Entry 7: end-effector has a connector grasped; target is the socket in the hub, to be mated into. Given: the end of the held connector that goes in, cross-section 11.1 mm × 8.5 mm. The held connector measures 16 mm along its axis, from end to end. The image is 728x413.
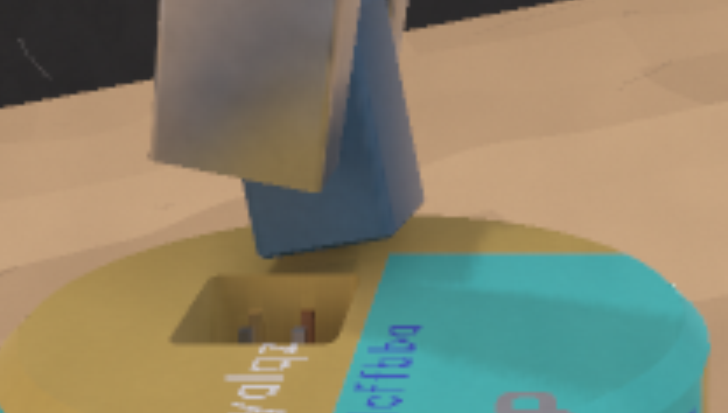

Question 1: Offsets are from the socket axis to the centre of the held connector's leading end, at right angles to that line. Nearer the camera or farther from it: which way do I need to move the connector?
Nearer the camera.

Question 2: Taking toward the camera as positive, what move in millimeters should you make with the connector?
9.4 mm

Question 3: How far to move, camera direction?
9.4 mm toward the camera.

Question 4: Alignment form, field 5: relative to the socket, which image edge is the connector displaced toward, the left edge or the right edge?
Right edge

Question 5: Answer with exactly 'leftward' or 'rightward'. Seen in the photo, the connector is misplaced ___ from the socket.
rightward

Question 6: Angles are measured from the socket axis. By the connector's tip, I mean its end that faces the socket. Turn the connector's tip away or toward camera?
away

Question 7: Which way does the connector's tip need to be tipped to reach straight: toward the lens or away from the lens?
Away from the lens, by 8°.

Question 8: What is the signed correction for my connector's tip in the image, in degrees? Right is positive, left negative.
-9°
